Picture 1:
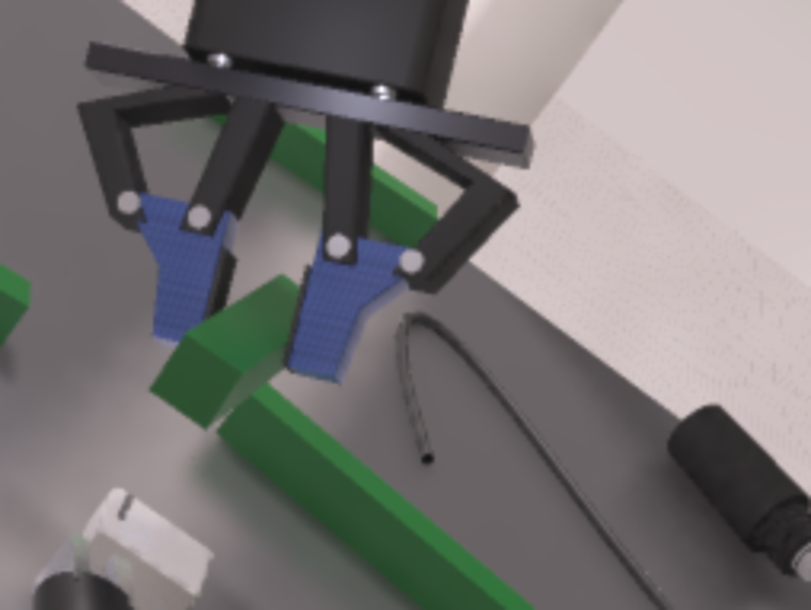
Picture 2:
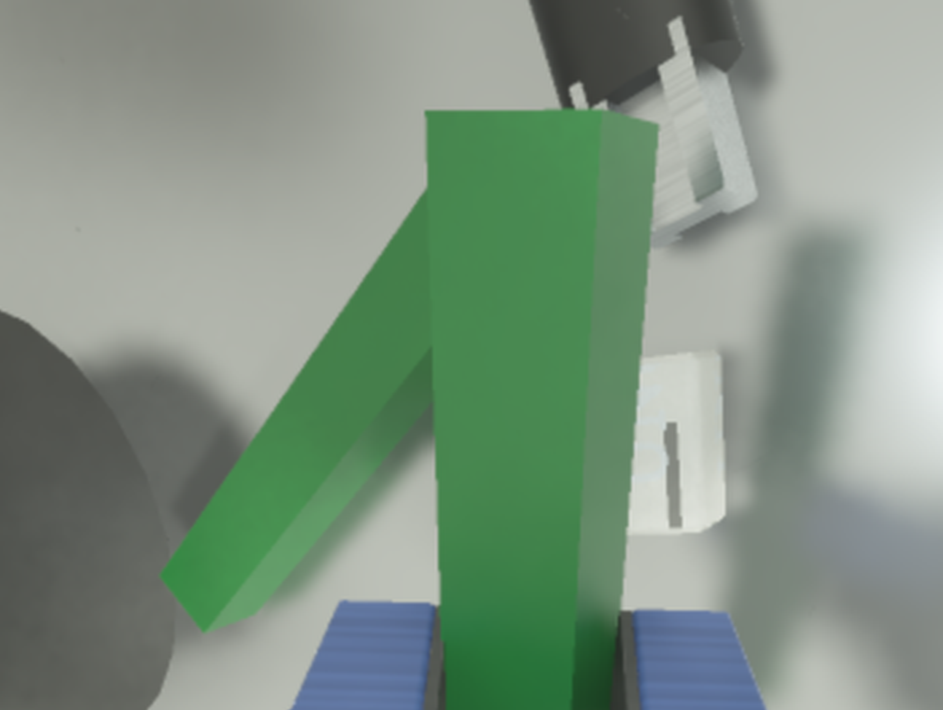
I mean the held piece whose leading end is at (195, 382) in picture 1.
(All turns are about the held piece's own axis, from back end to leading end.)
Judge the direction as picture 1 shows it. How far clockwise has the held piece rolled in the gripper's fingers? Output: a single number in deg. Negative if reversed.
+23
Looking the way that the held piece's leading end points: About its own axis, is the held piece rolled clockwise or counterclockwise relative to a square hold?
Counterclockwise
